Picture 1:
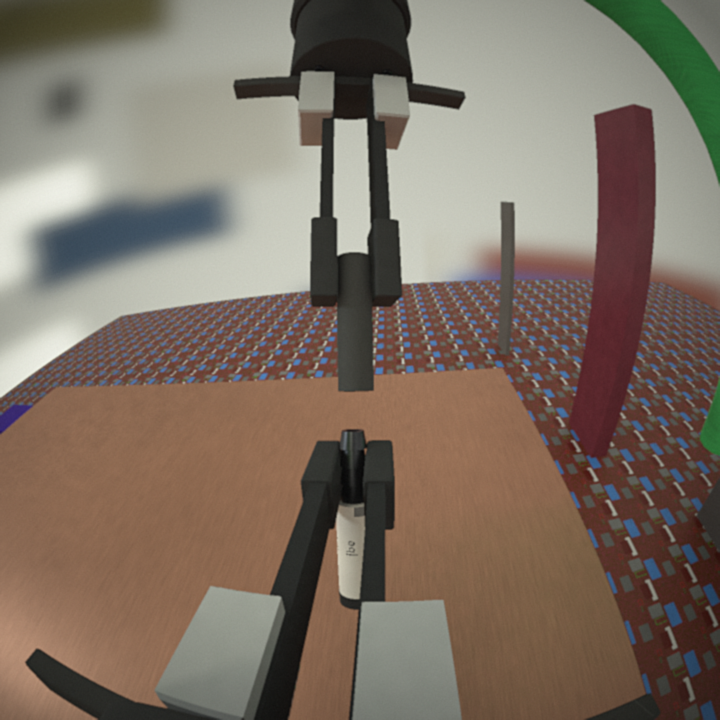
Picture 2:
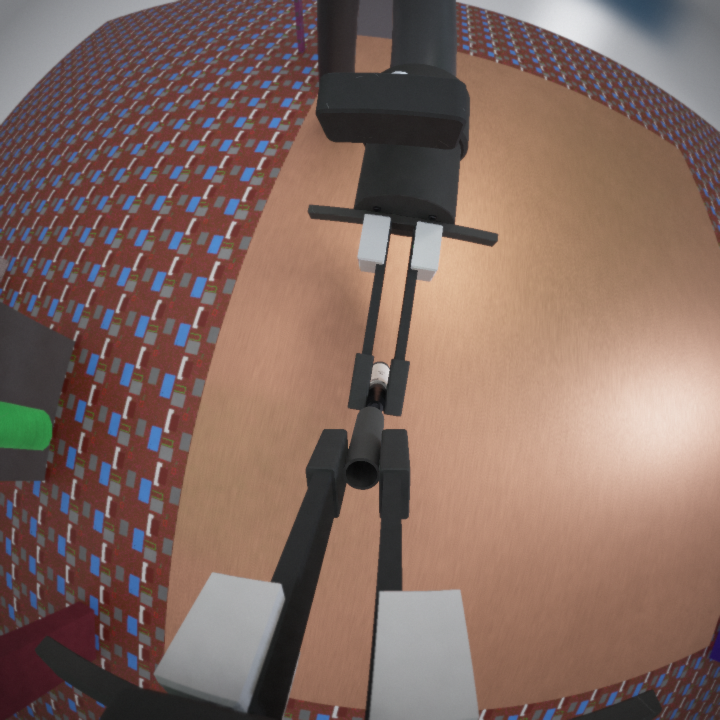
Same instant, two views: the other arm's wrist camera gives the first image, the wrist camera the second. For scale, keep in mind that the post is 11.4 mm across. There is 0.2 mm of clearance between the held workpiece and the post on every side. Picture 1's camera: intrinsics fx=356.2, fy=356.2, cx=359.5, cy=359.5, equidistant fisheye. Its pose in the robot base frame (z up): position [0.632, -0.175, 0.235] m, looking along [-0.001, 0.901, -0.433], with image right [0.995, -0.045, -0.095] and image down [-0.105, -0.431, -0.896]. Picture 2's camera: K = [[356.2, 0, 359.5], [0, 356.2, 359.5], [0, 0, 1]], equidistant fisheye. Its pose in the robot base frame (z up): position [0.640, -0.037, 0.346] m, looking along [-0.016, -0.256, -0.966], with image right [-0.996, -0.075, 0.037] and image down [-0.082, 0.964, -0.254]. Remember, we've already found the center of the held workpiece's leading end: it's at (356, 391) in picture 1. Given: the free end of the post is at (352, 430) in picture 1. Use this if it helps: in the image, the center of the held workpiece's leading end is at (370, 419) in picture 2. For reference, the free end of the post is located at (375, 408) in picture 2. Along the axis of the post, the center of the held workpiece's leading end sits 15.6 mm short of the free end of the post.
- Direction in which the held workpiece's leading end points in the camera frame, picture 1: [0.02, 1.00, -0.05]
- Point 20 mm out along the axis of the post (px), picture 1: (351, 379)
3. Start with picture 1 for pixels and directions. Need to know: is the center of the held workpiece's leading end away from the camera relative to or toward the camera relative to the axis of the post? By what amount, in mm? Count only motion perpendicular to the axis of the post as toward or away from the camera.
0 mm
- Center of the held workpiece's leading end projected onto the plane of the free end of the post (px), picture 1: (356, 430)
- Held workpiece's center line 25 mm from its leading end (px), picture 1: (354, 327)
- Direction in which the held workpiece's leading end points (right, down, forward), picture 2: [0.09, -0.23, 0.97]
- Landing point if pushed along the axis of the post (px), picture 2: (372, 408)
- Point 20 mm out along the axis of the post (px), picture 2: (373, 422)
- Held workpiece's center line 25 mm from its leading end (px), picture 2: (367, 440)
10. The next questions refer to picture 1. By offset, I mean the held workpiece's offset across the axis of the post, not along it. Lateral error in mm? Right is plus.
2 mm
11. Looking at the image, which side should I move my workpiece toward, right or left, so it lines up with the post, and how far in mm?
Left, 2 mm
